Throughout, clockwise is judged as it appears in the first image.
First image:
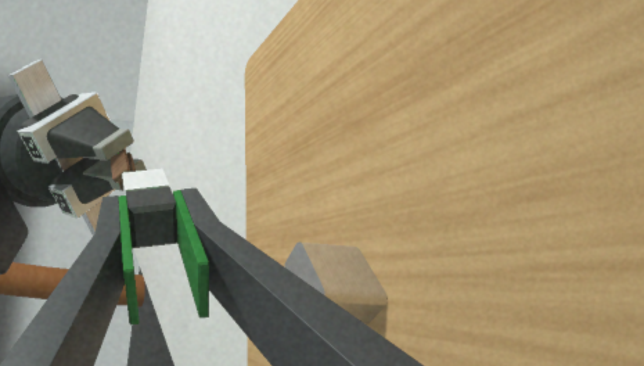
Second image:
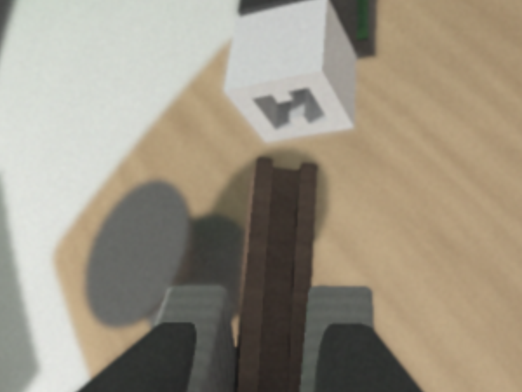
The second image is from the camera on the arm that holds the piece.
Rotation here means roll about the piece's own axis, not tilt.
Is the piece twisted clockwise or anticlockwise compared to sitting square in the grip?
Anticlockwise
